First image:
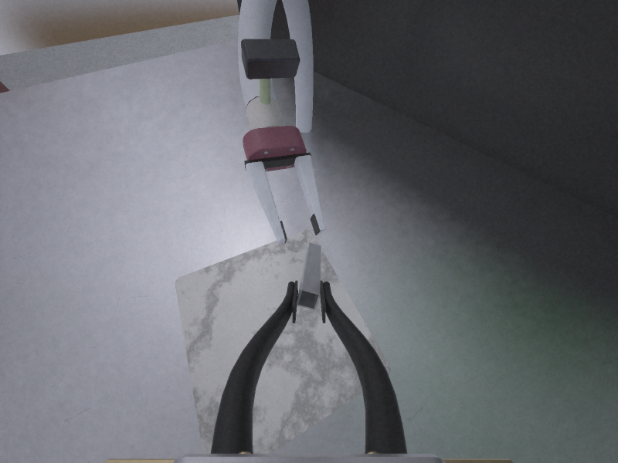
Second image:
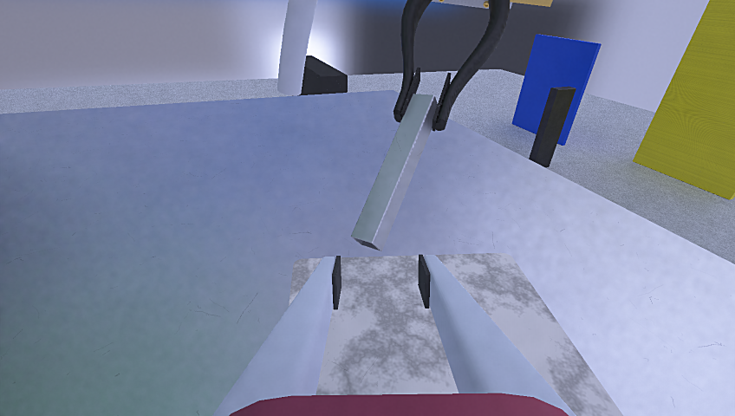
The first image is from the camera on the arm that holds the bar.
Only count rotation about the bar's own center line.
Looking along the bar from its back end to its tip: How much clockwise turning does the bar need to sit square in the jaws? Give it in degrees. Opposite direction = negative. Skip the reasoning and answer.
-15

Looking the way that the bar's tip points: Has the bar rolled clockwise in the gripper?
yes
